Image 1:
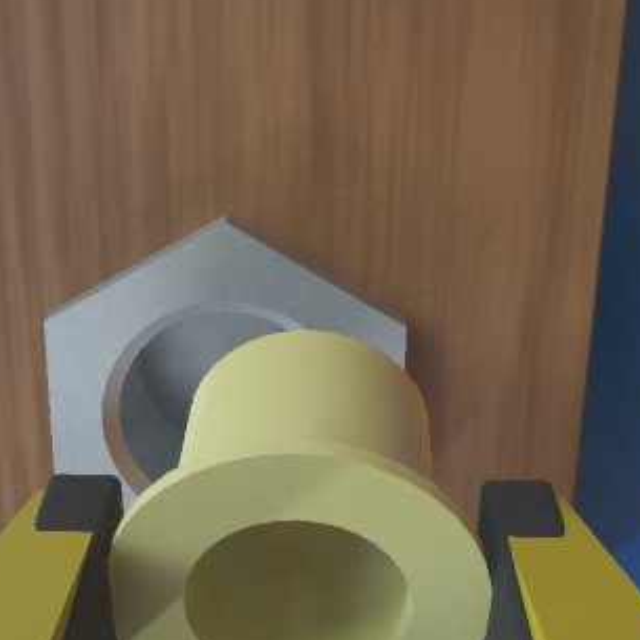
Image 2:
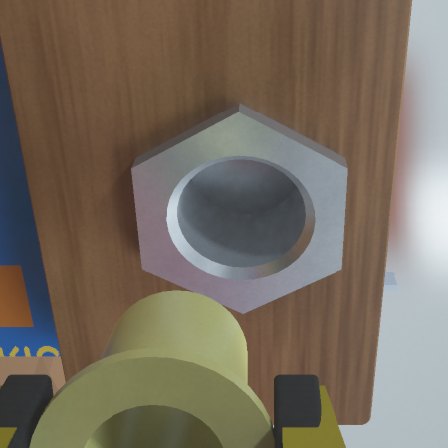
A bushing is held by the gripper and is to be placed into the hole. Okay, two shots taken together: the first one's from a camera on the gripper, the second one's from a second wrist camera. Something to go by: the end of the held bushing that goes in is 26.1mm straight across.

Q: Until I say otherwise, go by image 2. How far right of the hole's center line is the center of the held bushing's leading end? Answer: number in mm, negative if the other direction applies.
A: -9.2
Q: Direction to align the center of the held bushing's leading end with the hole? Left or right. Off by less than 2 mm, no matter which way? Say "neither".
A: Right
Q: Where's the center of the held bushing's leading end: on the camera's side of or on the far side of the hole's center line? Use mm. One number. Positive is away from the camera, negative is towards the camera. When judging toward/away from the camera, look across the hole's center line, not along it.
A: 11.7
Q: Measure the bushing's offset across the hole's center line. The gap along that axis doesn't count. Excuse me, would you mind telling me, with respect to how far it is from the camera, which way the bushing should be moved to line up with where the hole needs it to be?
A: Nearer the camera
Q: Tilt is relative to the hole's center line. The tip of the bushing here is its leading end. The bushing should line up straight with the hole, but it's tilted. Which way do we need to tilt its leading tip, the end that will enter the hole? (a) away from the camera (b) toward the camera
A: b
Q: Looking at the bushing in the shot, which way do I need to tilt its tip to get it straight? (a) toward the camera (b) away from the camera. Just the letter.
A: a
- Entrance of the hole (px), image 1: [227, 420]
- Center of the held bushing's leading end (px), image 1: [309, 431]
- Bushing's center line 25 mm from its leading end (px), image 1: [298, 593]
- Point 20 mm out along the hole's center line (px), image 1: [216, 485]
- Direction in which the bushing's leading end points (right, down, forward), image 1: [0.02, -0.58, 0.82]
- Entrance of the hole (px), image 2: [241, 221]
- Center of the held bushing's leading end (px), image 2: [177, 355]
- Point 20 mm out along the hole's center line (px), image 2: [236, 283]
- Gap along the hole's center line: 27.6 mm
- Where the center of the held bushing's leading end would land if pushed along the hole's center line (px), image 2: [195, 257]
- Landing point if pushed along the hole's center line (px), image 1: [309, 349]
